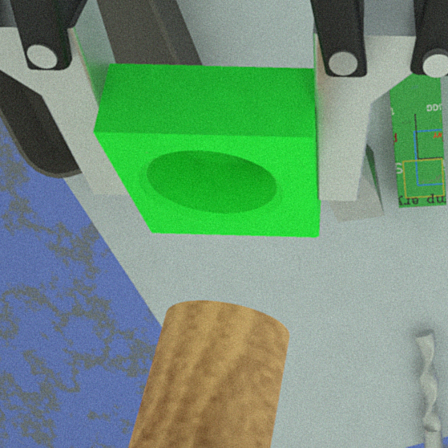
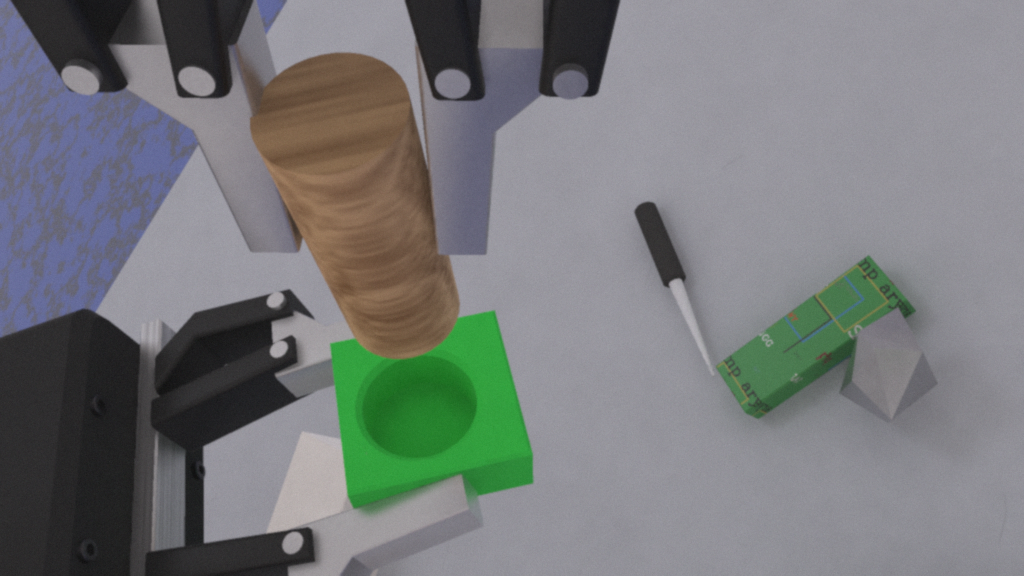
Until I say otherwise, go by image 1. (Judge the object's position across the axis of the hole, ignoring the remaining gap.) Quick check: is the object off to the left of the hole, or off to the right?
It's off to the right.
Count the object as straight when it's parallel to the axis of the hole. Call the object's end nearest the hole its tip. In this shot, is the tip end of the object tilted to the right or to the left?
It's tilted to the right.
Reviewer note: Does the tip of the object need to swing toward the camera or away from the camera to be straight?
The tip needs to swing 3° toward the camera.
